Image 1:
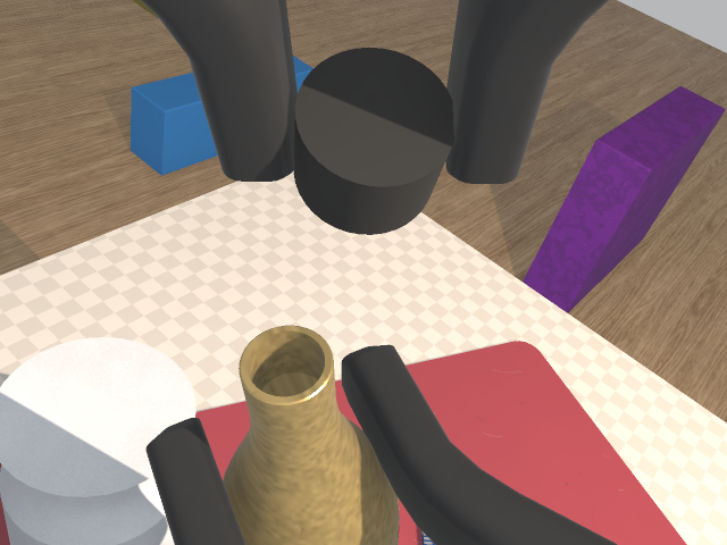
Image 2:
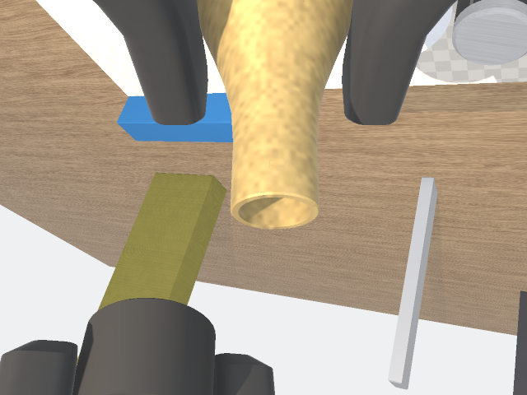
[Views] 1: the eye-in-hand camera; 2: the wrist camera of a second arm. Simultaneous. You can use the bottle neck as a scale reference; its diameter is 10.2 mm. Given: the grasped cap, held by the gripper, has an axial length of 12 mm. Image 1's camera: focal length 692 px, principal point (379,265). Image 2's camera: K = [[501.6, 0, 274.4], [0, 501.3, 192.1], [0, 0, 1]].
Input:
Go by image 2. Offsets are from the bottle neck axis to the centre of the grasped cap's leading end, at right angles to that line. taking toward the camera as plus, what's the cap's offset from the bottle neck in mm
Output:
-15.1 mm
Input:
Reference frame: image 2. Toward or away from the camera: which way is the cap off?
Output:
Away from the camera
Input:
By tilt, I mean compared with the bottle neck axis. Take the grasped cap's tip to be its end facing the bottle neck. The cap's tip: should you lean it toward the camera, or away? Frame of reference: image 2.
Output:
toward
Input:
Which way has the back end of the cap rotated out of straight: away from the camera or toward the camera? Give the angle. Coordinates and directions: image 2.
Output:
Toward the camera, 20°
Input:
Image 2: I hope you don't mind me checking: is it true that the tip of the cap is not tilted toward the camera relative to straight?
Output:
Yes
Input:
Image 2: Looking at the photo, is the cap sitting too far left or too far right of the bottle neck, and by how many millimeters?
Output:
Too far left, 13.8 mm
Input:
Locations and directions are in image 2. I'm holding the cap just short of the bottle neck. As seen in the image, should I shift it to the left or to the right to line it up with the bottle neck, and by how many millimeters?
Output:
To the right, 13.8 mm
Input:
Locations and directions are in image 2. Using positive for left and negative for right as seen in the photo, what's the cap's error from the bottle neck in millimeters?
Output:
+13.8 mm
